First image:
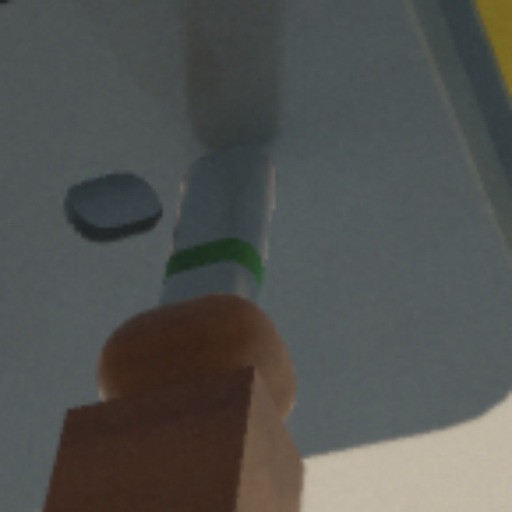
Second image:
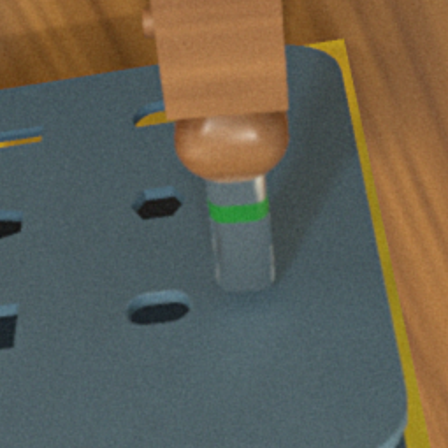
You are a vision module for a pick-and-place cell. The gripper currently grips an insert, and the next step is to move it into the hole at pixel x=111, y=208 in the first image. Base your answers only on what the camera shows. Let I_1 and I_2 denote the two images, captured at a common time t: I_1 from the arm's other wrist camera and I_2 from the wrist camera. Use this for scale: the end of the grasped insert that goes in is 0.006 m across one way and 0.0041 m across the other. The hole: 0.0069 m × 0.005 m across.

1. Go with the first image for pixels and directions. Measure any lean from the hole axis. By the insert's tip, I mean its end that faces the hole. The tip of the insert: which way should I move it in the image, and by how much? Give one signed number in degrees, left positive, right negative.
-4°

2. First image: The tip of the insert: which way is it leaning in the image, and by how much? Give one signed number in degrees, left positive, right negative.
4°

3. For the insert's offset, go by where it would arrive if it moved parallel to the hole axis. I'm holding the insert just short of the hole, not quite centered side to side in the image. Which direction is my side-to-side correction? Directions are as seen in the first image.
Leftward.

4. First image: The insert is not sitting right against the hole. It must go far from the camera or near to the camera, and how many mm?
Far from the camera, by 7.1 mm.

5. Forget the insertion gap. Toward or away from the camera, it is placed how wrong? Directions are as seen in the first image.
Too much toward the camera

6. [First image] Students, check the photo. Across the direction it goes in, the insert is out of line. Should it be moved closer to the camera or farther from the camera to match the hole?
Farther
